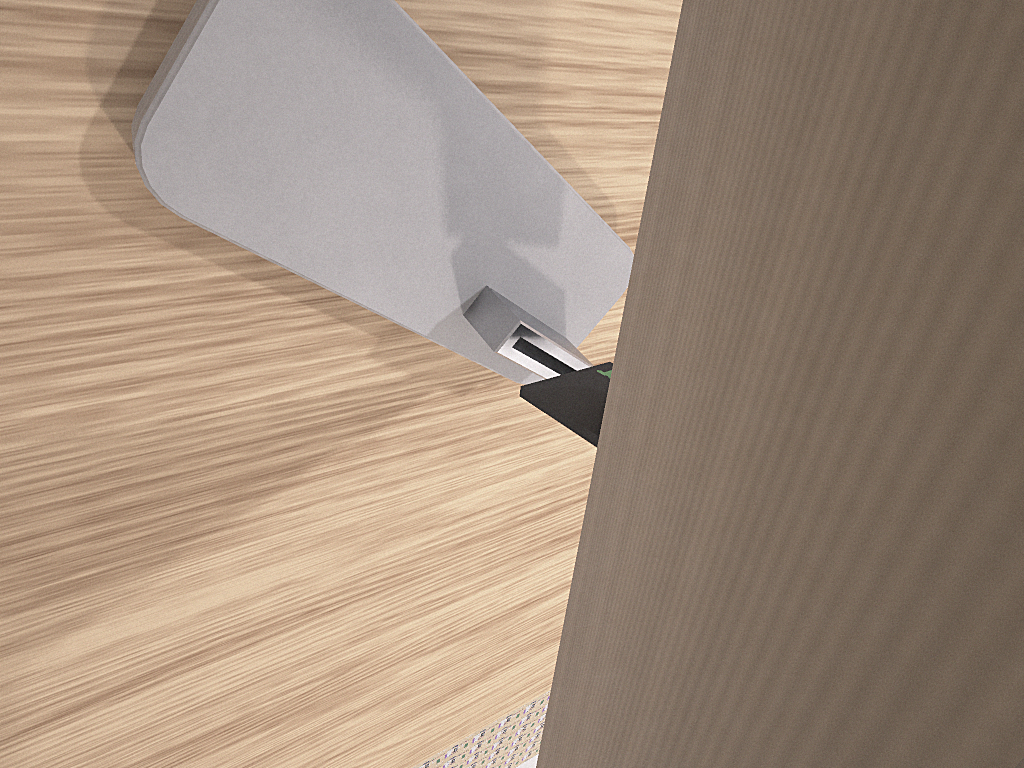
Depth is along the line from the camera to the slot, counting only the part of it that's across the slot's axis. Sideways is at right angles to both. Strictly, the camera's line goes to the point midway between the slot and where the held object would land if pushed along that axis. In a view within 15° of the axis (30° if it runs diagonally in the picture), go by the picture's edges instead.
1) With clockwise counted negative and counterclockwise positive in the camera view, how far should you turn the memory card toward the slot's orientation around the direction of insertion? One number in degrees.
-32°

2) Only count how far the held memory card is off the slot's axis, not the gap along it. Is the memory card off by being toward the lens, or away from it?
Toward the lens, 1.4 mm.

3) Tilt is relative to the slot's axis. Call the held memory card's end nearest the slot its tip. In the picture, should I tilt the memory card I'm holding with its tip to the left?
No

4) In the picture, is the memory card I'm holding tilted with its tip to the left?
Yes

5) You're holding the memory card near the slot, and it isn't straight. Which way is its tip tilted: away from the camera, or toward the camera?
away
